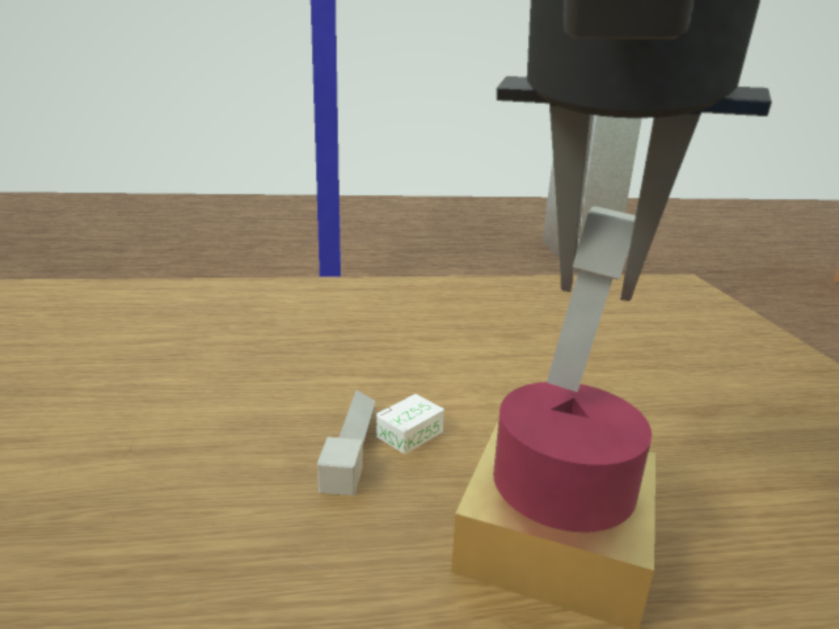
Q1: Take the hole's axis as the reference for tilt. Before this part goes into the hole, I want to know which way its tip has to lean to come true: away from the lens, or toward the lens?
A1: Away from the lens
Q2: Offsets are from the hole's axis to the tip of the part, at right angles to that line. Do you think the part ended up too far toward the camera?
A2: No
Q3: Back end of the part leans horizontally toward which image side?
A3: Right
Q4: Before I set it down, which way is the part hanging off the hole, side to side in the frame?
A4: Left
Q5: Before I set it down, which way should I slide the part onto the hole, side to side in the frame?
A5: Right
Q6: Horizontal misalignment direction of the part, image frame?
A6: left
